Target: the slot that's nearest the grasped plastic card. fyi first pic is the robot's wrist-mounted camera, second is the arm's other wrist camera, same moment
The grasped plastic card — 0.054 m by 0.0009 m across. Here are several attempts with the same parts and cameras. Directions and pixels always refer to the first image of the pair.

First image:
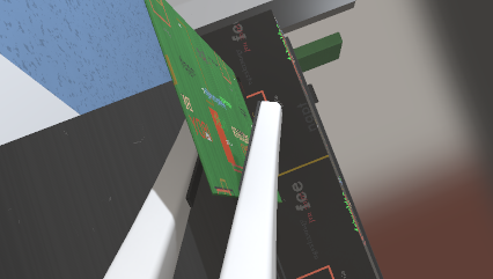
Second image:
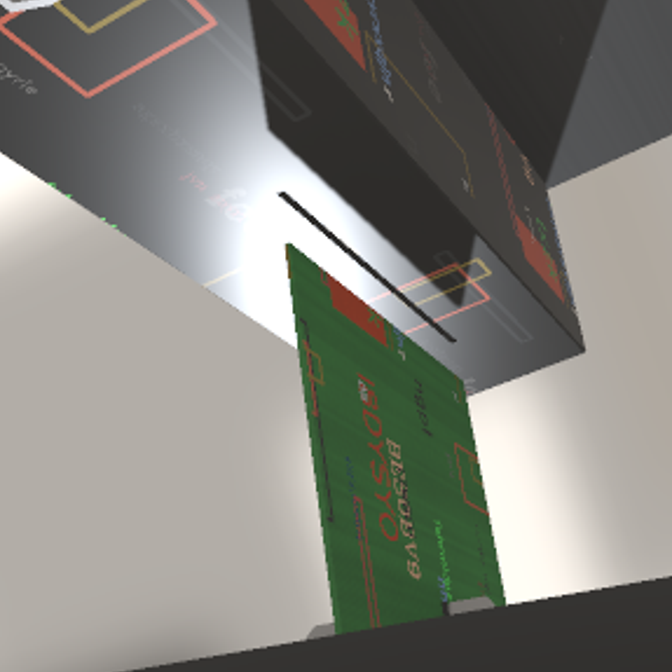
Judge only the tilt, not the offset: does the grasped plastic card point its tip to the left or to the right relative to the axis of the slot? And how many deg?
0.0°

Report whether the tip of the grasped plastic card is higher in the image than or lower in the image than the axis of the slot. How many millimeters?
higher, 0.1 mm

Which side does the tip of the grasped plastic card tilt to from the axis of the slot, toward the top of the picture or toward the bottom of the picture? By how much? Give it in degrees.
down, 0.1°
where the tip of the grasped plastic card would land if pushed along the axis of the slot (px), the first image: (260, 139)

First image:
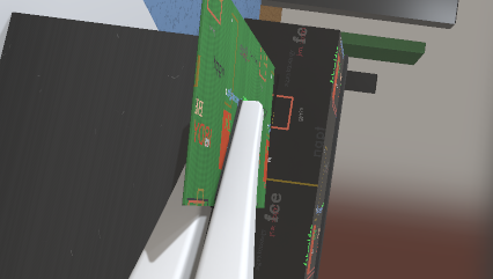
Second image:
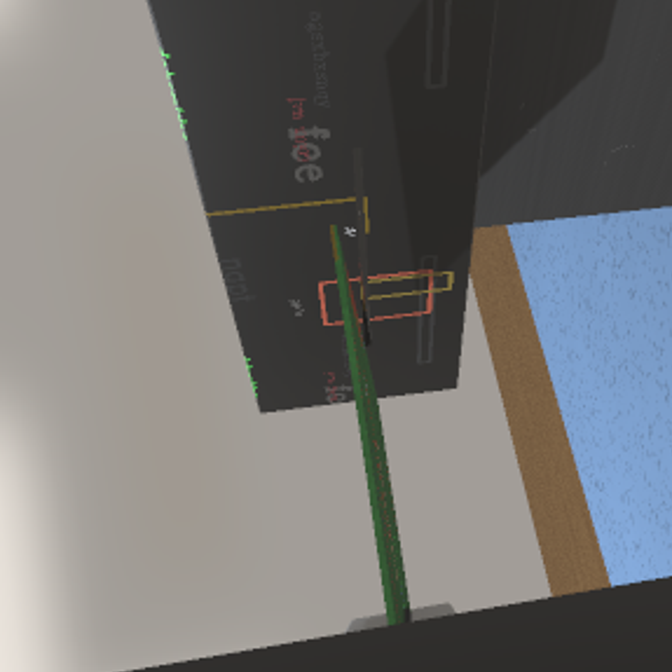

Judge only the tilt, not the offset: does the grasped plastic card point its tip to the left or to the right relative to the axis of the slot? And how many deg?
left, 0.1°

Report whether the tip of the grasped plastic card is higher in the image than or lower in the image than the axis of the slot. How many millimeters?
lower, 0.6 mm

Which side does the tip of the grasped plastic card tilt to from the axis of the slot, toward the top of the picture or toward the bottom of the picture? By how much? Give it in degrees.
up, 0.1°
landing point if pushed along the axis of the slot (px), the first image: (274, 140)

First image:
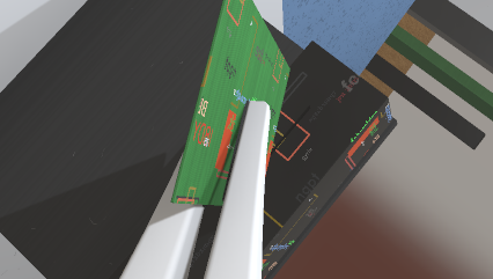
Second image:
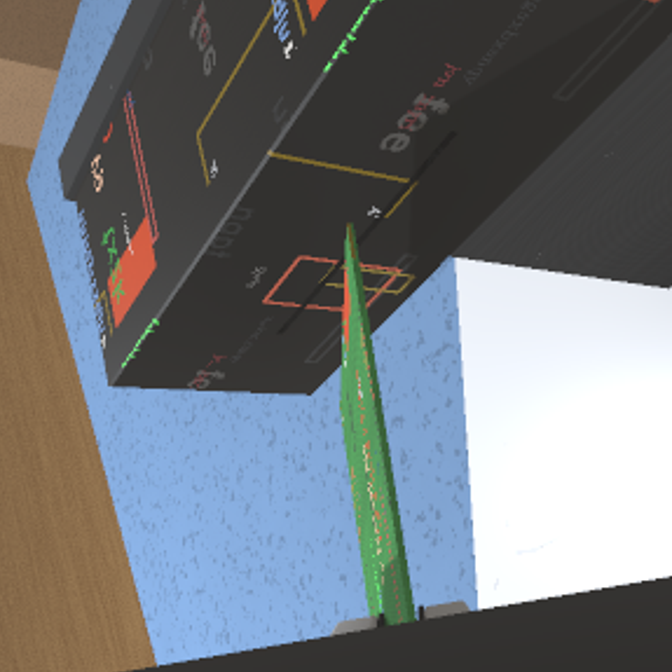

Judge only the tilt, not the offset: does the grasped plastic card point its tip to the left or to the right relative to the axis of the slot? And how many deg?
left, 4.8°

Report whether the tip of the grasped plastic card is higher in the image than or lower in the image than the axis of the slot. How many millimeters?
higher, 6.8 mm

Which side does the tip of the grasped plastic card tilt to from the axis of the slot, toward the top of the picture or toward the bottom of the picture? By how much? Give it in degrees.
up, 3.8°
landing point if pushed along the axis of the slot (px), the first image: (279, 141)

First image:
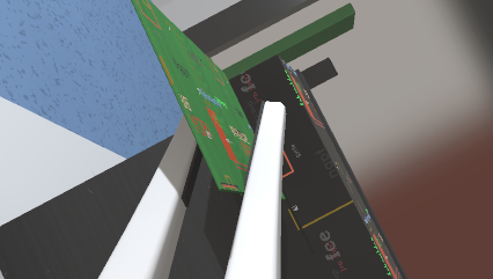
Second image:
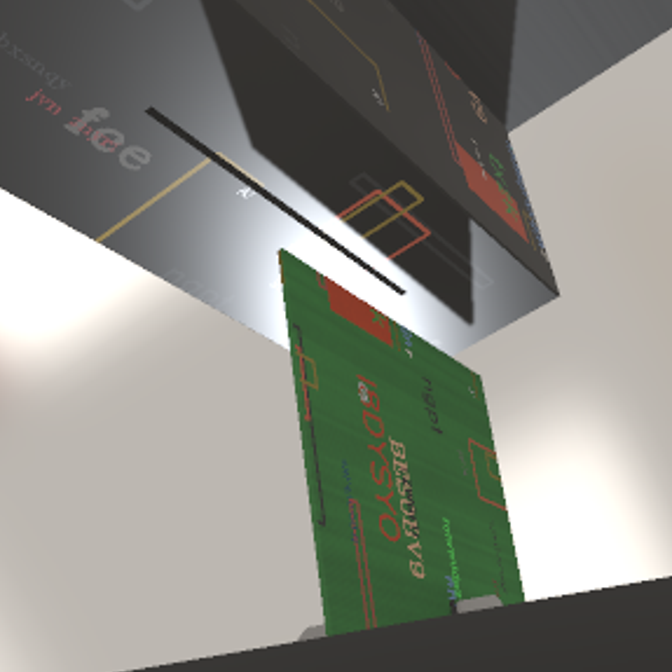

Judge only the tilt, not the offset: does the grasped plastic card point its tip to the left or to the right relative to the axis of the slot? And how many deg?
left, 3.4°

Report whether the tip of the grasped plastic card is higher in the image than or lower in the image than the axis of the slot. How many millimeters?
higher, 21.2 mm

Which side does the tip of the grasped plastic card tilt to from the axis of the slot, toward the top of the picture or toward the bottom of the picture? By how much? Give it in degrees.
down, 4.1°
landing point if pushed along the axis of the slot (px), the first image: (258, 136)
